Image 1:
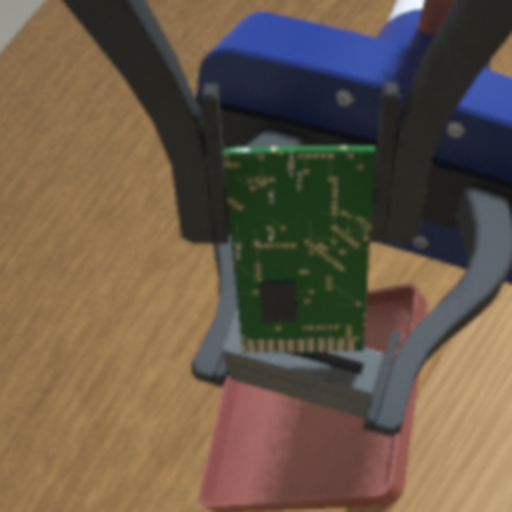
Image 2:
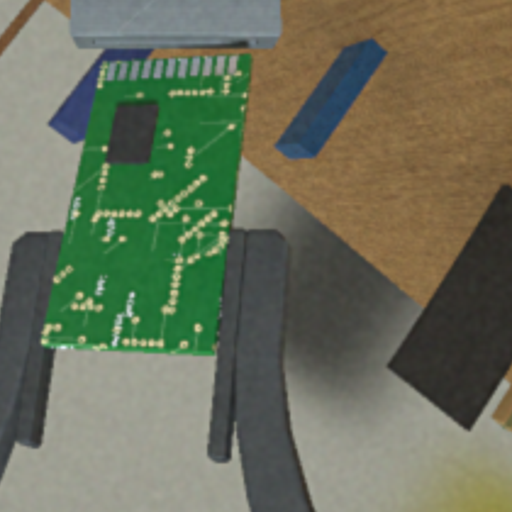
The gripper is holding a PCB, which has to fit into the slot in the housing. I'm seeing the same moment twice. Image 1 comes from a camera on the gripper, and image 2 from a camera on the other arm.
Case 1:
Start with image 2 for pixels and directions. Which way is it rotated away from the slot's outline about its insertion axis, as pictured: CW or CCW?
CCW
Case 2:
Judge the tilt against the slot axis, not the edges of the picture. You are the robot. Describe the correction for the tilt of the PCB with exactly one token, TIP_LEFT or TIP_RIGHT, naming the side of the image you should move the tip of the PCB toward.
TIP_LEFT
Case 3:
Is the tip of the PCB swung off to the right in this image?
Yes.
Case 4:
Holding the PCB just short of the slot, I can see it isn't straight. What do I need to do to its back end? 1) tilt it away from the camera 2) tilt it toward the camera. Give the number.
1
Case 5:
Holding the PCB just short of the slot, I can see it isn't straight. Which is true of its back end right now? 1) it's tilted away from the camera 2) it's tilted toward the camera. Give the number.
2
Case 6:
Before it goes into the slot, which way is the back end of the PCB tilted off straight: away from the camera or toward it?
The back end is tilted 25° toward the camera.
